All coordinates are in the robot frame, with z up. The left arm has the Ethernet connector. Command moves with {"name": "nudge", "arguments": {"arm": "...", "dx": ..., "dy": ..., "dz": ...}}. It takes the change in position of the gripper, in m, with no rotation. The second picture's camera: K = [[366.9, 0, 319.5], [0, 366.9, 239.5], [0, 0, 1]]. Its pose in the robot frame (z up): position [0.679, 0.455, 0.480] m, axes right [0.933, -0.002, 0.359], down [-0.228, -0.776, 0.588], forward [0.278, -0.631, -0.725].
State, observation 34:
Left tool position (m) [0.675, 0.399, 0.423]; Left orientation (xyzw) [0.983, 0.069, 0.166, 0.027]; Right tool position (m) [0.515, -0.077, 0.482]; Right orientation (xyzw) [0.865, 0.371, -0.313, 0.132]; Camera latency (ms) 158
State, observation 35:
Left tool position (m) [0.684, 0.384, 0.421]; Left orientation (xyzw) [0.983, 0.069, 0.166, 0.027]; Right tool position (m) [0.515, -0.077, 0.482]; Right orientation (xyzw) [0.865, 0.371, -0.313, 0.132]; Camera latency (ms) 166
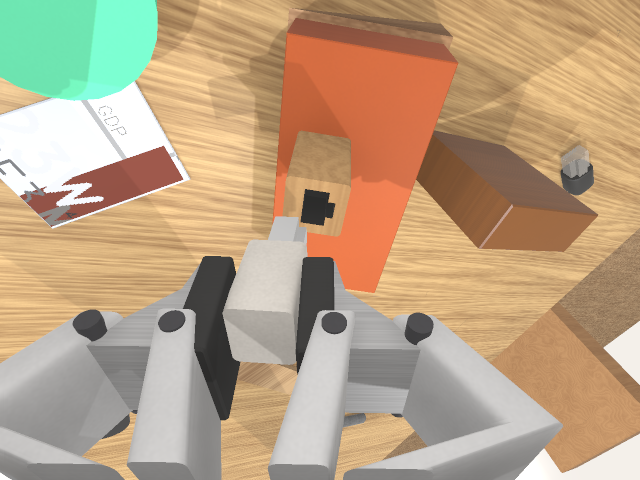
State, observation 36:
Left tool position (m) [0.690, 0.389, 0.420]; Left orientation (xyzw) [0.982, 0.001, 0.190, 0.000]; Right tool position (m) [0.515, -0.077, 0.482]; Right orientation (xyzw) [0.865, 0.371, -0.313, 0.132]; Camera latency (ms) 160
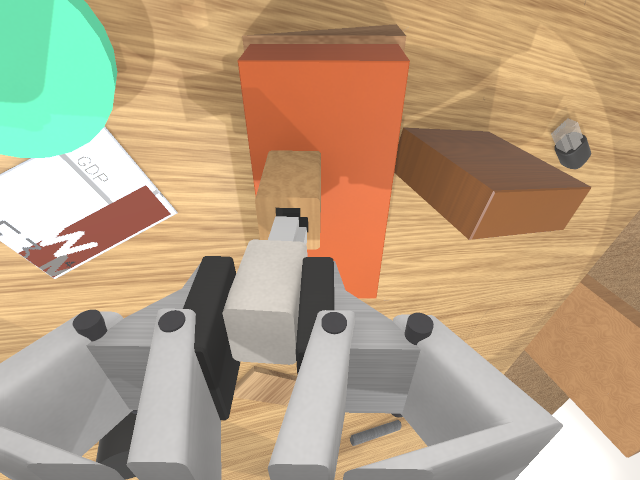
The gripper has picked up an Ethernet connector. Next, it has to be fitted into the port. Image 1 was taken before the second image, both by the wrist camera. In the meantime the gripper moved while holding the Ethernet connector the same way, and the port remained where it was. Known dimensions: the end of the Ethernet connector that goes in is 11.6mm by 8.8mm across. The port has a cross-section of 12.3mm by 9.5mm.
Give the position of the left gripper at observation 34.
[0.675, 0.399, 0.423]
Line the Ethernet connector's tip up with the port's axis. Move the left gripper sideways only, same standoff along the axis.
{"name": "nudge", "arguments": {"arm": "left", "dx": 0.000, "dy": 0.000, "dz": 0.000}}
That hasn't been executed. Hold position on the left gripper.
{"name": "nudge", "arguments": {"arm": "left", "dx": 0.000, "dy": 0.000, "dz": 0.000}}
